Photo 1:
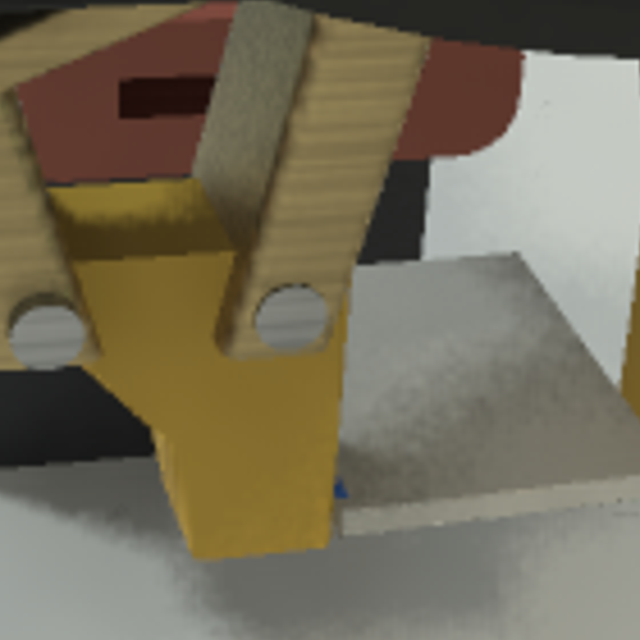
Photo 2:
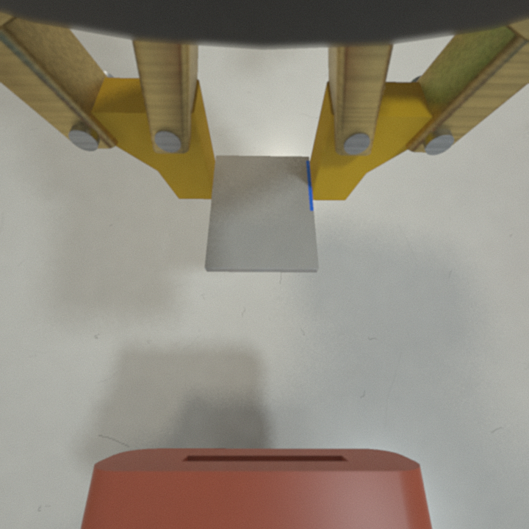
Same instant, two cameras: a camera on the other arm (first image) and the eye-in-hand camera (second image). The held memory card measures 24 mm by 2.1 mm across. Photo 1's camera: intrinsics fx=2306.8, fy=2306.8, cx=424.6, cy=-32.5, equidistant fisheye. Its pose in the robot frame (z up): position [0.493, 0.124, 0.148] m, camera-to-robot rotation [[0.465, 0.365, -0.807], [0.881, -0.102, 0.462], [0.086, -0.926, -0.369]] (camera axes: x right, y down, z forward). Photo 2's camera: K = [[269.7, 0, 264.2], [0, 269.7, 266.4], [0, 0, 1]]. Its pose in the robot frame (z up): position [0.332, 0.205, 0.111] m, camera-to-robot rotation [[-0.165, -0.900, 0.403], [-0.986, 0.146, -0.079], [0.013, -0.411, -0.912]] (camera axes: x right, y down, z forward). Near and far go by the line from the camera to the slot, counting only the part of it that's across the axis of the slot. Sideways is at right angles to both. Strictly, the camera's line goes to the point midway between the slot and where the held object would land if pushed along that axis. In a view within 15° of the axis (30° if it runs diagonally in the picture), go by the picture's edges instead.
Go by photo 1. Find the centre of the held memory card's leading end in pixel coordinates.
(373, 274)
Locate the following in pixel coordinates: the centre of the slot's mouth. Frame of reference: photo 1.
(259, 91)
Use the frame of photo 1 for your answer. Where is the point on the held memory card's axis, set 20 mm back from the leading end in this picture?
(455, 410)
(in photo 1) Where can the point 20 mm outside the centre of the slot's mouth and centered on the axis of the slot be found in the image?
(318, 193)
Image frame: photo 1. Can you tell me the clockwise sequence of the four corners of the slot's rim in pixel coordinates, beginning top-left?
(119, 79), (396, 64), (392, 103), (118, 119)
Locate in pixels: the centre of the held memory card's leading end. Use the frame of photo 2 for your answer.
(261, 270)
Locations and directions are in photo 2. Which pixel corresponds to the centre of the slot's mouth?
(265, 458)
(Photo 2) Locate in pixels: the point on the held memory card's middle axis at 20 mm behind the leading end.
(262, 195)
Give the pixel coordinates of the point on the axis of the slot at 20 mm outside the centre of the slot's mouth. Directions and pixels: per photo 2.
(265, 332)
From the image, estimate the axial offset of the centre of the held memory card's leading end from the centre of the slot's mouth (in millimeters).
33
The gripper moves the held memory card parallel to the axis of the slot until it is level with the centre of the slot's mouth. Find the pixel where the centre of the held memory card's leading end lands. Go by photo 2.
(260, 457)
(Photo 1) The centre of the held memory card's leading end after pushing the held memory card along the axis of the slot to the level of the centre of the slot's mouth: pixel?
(267, 95)
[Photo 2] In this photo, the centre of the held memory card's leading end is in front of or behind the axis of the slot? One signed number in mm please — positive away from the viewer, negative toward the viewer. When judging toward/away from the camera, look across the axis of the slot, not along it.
0
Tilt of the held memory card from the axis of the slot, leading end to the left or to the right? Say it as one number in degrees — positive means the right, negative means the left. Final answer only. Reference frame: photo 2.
0.0
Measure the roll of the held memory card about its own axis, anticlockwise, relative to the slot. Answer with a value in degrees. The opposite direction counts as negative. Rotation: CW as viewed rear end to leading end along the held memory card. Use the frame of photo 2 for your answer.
0.0
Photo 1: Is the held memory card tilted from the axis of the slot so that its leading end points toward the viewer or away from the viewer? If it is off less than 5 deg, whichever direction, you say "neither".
neither
